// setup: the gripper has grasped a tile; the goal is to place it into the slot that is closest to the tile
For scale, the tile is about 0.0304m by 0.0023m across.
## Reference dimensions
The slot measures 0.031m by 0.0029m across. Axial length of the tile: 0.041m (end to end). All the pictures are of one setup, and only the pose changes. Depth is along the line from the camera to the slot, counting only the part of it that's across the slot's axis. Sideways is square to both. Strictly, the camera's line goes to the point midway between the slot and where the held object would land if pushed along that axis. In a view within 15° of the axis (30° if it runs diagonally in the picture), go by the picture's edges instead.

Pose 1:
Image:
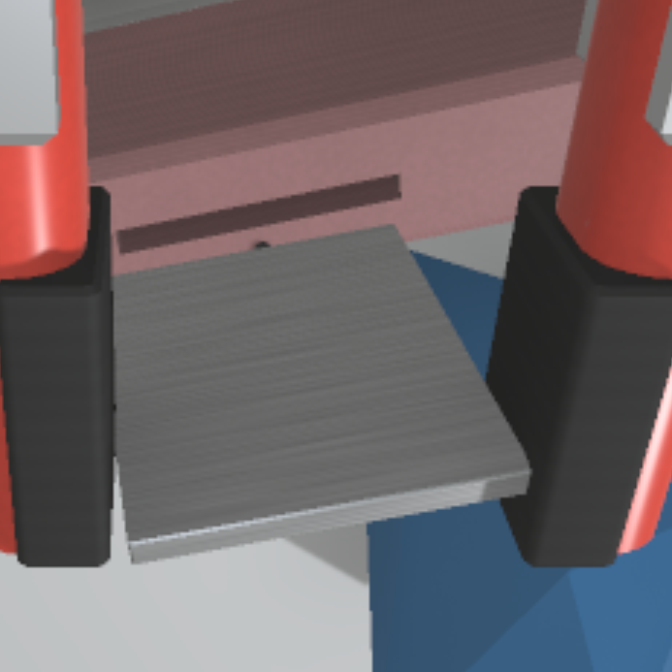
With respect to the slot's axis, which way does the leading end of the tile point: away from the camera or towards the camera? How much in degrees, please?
0 degrees

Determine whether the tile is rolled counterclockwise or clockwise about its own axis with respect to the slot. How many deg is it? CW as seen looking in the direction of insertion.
clockwise, 3 degrees

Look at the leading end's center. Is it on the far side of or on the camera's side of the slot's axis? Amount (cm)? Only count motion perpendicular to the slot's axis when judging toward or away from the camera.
camera's side, 0.15 cm

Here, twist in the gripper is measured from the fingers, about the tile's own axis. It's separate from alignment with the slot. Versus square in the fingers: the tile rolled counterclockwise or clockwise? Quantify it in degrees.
counterclockwise, 8 degrees

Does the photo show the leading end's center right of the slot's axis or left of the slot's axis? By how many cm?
left, 0.20 cm
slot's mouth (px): (256,215)

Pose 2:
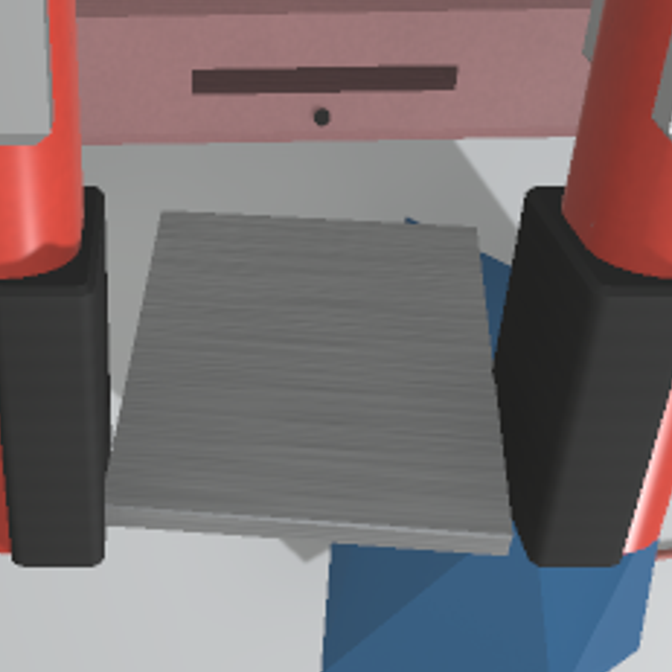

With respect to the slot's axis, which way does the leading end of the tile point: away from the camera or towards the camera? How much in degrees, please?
towards, 7 degrees

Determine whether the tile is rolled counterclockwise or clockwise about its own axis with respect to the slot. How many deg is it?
clockwise, 1 degree

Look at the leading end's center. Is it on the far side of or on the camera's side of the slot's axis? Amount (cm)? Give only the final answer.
far side, 0.30 cm

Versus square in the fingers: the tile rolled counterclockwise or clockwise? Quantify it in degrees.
counterclockwise, 1 degree

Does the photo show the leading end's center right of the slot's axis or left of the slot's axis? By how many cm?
left, 0.56 cm
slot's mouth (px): (324,79)

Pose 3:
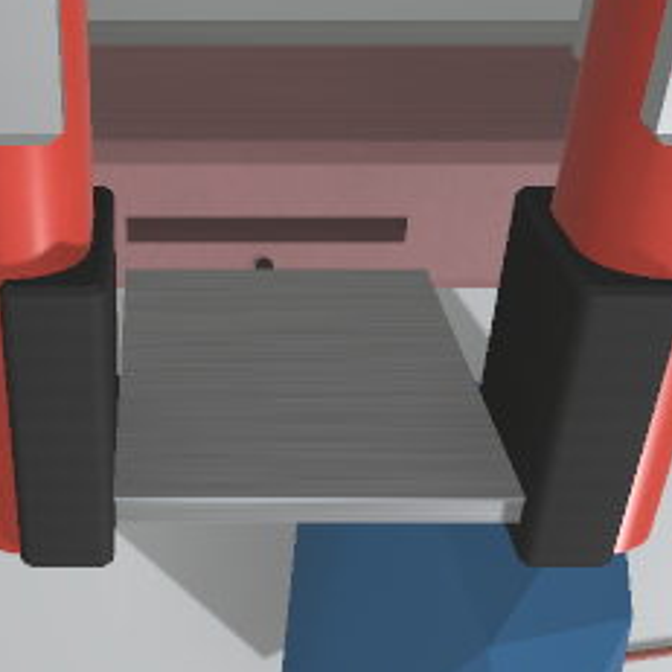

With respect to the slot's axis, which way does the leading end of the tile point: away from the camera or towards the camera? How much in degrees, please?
0 degrees

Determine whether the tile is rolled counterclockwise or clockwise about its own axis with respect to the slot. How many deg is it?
0 degrees

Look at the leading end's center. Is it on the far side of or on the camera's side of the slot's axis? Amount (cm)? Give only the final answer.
0.00 cm

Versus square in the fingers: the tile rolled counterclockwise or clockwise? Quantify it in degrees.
0 degrees

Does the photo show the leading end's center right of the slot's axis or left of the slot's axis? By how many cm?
0.00 cm
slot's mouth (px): (266,229)

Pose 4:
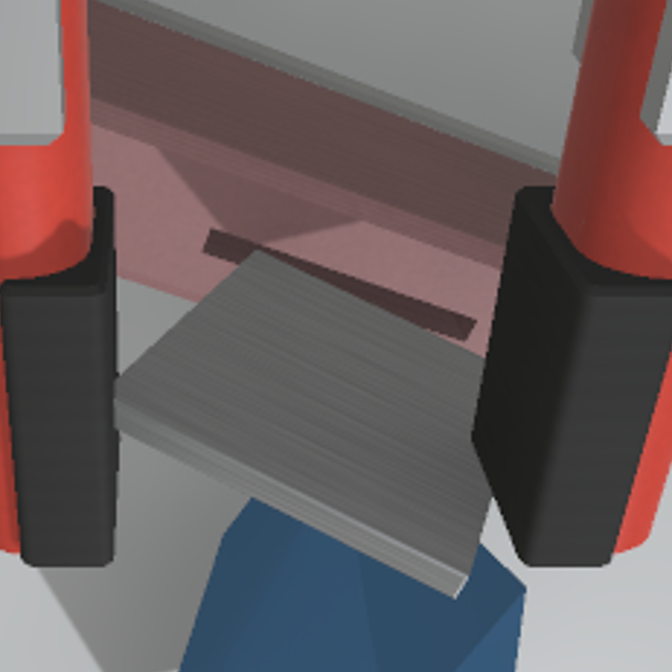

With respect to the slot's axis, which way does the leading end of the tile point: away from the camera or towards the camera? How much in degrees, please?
away, 14 degrees

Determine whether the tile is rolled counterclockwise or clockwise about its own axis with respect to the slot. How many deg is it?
counterclockwise, 1 degree

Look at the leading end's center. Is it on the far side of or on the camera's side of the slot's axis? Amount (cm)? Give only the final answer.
far side, 0.20 cm

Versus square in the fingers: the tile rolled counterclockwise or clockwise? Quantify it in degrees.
clockwise, 19 degrees

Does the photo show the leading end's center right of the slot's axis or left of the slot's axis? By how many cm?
right, 0.31 cm
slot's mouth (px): (342,286)

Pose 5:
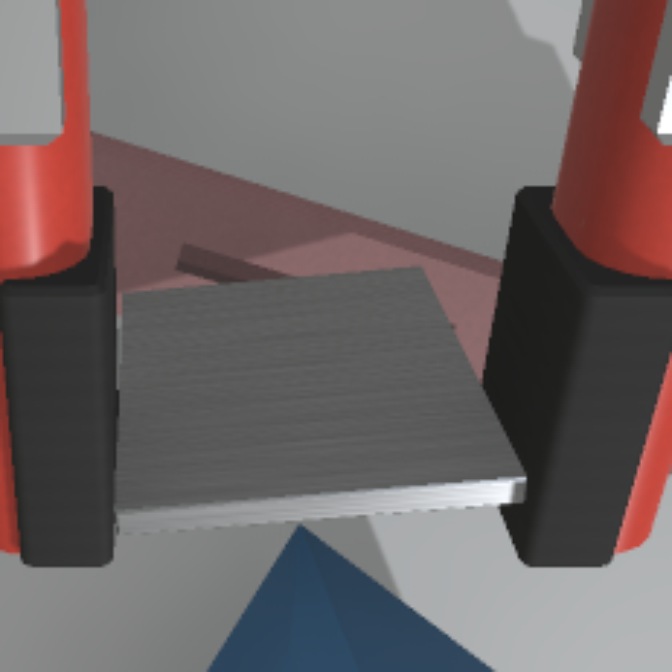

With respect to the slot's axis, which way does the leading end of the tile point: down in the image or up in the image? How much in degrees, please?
up, 16 degrees

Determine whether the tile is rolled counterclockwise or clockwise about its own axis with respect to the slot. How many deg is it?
counterclockwise, 23 degrees

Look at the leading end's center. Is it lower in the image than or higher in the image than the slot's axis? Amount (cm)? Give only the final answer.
higher, 0.14 cm

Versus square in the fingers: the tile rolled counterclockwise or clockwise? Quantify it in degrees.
counterclockwise, 5 degrees

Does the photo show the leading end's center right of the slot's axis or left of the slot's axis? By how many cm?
left, 0.57 cm
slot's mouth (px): (318,298)

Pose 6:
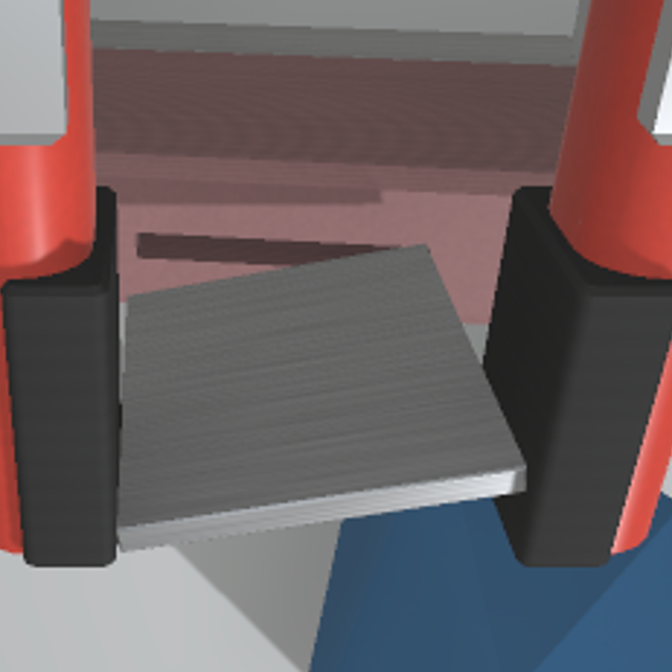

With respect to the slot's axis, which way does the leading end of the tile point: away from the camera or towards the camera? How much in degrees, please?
away, 1 degree

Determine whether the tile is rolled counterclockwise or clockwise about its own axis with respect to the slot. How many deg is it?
counterclockwise, 11 degrees

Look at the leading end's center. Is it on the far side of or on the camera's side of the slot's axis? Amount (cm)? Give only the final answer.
0.00 cm

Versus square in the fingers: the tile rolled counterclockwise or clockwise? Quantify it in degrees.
counterclockwise, 11 degrees

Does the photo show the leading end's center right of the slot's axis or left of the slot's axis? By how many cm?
left, 0.01 cm
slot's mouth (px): (280,253)

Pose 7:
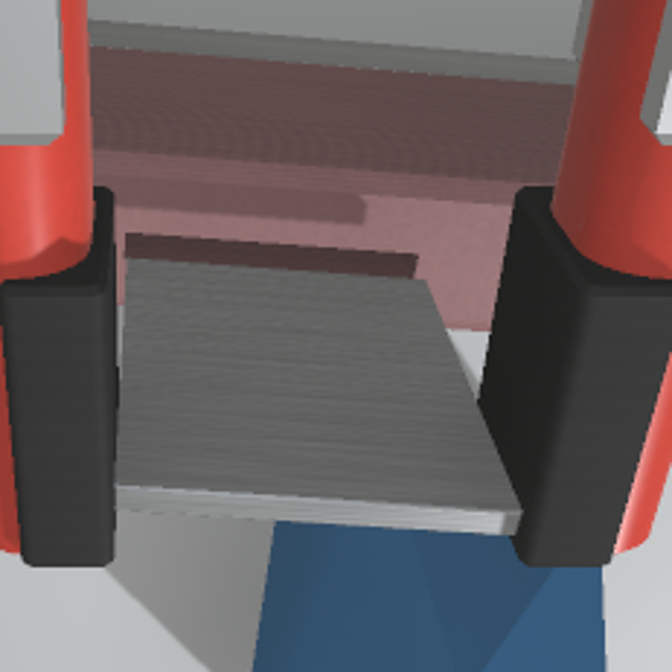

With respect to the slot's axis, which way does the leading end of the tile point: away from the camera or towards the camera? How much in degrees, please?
0 degrees

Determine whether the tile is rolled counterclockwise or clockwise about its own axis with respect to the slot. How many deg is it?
0 degrees

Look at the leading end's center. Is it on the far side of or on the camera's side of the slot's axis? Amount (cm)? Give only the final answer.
0.00 cm

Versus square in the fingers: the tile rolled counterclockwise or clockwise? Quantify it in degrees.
clockwise, 4 degrees

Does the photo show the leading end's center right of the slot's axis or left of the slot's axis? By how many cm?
0.00 cm
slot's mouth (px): (271,256)

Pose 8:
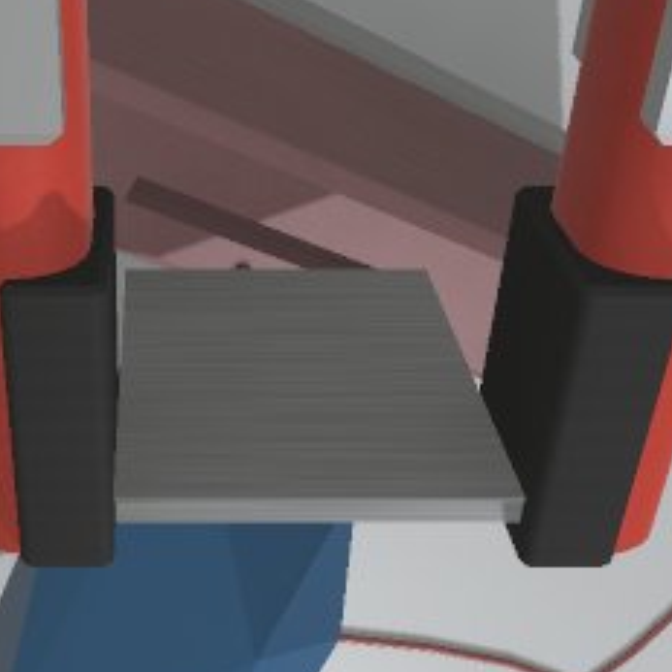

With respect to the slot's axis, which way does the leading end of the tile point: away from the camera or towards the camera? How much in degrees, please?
away, 15 degrees

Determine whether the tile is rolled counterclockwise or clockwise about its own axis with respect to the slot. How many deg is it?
counterclockwise, 27 degrees

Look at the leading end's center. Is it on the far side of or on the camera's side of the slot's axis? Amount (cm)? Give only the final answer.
far side, 0.23 cm

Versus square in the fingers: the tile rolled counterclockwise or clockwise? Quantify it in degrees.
0 degrees
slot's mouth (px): (263,239)
